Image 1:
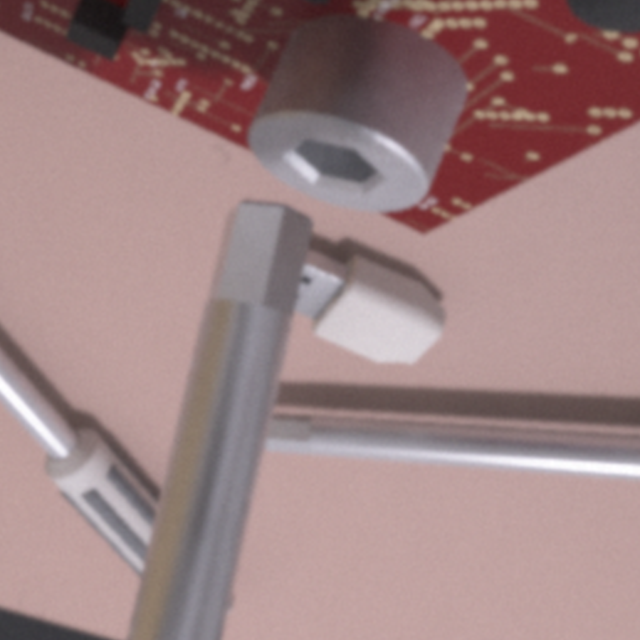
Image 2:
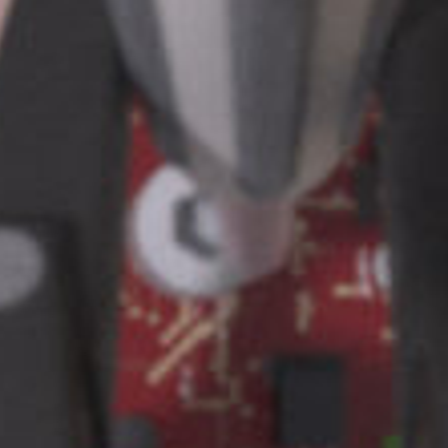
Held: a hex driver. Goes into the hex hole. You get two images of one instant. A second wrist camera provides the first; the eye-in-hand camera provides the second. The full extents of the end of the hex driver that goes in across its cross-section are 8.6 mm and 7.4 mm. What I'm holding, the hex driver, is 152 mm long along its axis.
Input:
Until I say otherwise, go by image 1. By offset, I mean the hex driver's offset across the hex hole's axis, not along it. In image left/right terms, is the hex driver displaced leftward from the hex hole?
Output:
Yes
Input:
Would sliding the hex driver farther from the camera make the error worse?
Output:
No
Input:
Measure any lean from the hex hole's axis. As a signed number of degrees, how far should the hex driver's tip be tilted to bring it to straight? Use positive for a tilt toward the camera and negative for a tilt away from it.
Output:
-4.6°
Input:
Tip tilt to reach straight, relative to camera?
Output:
4.6° away from the camera.
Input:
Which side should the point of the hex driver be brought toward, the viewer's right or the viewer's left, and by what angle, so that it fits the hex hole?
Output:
The viewer's right, 10.5°
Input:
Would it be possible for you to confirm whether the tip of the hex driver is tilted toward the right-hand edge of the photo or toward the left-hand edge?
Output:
It is tilted toward the left-hand edge.
